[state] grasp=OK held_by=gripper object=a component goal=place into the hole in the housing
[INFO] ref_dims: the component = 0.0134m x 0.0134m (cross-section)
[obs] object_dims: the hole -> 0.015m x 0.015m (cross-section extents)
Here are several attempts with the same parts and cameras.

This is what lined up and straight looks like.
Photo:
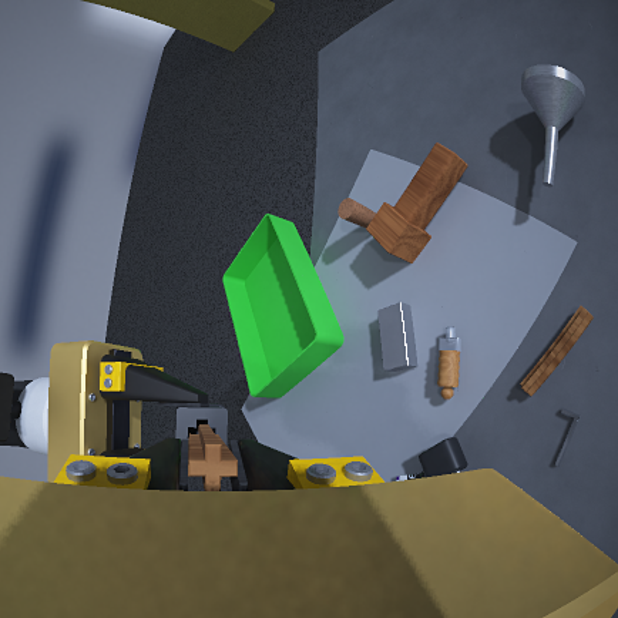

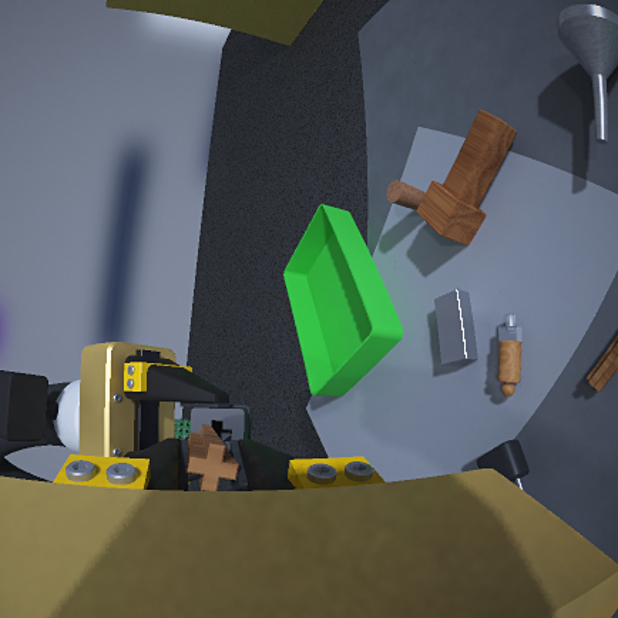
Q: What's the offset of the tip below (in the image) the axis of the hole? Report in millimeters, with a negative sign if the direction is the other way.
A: 0.0
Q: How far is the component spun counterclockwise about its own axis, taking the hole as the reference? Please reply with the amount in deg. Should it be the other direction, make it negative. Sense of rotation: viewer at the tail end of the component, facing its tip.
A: -9
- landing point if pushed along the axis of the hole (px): [210, 434]
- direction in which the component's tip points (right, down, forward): [-0.07, 0.14, 0.99]
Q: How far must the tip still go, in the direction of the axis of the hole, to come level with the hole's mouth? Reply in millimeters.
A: Unclear when looking along the axis: about 7 to 29 mm. A side view would settle it.

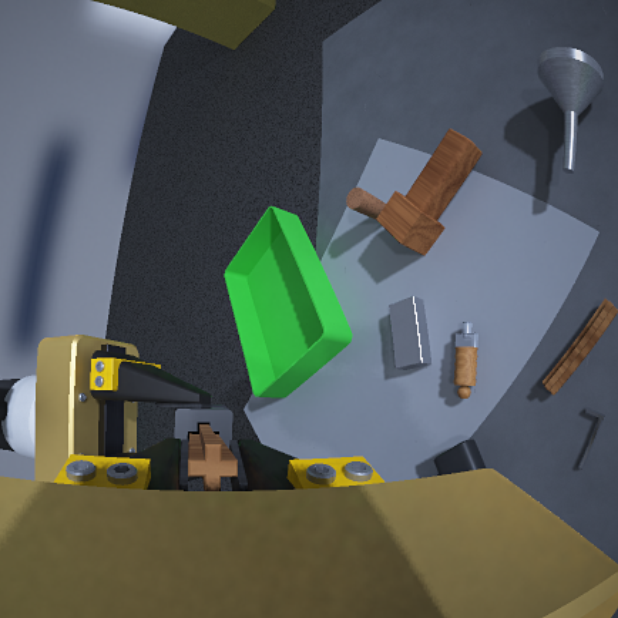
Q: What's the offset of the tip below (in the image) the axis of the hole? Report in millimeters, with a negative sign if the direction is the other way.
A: 0.0
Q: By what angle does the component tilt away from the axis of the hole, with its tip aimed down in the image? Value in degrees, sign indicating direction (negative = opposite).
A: 0
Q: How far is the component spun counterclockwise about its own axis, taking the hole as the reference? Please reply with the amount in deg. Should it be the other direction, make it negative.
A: 0
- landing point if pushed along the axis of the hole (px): [203, 437]
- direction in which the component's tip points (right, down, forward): [-0.06, 0.14, 0.99]
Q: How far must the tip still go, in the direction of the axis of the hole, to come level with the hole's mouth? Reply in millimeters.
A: Unclear when looking along the axis: about 0 to 13 mm. A side view would settle it.

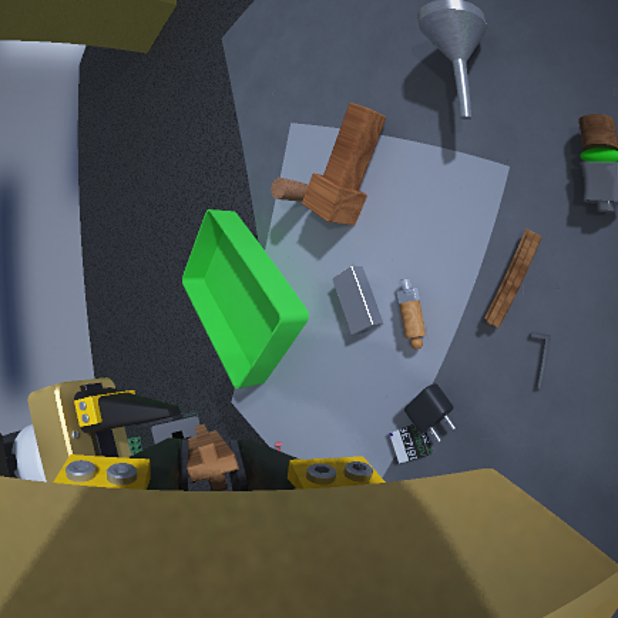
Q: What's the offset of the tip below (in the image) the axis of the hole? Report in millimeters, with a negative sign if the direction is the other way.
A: -7.5
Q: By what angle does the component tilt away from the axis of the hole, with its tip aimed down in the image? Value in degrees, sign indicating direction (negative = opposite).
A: 0
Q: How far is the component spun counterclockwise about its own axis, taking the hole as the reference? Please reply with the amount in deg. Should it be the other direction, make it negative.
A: 3
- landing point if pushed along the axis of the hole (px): [201, 431]
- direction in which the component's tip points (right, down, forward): [-0.07, 0.14, 0.99]
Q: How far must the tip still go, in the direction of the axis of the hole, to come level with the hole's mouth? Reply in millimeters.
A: Unclear when looking along the axis: about 27 to 50 mm. A side view would settle it.

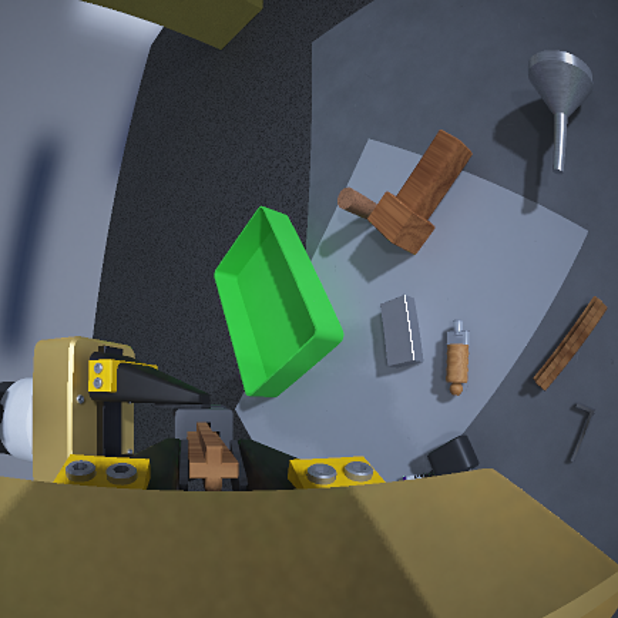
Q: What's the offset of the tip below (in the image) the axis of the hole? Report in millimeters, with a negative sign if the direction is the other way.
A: -1.2
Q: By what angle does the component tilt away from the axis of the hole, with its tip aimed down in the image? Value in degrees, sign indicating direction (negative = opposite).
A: -1
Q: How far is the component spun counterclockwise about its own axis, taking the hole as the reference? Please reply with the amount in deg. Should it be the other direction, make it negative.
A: -1
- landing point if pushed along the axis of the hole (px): [200, 435]
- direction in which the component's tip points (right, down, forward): [-0.08, 0.12, 0.99]
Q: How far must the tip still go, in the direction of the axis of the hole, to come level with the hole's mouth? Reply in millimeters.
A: Unclear when looking along the axis: about 0 to 14 mm. A side view would settle it.
